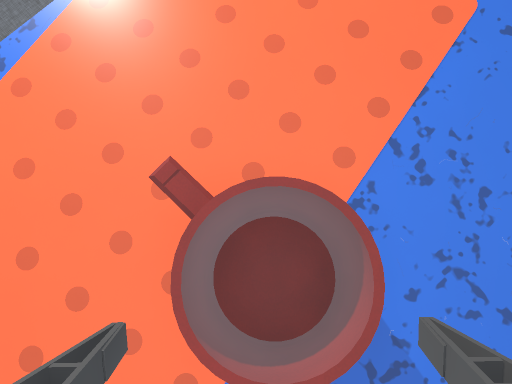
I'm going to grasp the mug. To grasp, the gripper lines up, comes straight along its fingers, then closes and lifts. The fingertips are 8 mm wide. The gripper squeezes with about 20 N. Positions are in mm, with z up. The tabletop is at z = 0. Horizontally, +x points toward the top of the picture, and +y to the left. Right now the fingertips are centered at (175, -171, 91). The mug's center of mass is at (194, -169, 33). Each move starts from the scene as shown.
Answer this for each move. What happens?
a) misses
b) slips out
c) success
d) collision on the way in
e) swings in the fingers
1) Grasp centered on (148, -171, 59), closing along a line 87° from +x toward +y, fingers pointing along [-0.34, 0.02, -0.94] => b
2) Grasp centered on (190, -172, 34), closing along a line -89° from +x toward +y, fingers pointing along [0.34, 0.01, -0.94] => c
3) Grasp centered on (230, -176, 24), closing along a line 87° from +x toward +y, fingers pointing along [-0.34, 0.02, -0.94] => d
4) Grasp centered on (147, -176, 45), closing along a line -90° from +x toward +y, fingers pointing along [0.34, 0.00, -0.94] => a
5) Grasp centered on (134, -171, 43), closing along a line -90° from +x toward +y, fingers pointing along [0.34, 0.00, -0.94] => a
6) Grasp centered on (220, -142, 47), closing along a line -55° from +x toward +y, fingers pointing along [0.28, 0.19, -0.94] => c
